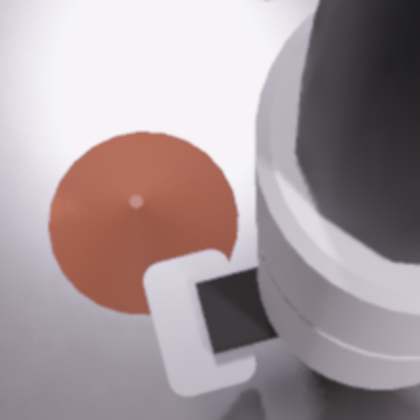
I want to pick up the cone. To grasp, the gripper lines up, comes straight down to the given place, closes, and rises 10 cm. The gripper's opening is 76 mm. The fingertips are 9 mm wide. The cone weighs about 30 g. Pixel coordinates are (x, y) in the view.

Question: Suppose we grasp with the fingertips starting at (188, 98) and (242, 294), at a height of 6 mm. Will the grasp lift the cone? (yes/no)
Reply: no
